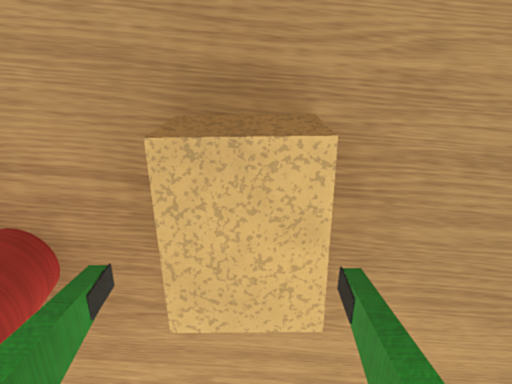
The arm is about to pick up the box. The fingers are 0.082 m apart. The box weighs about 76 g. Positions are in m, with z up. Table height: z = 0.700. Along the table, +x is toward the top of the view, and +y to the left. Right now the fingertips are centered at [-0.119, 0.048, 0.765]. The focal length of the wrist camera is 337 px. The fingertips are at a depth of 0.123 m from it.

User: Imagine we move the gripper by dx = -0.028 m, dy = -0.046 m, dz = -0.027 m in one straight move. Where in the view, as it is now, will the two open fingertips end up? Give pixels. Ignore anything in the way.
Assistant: [243, 290] and [418, 292]

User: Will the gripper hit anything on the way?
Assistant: Yes.
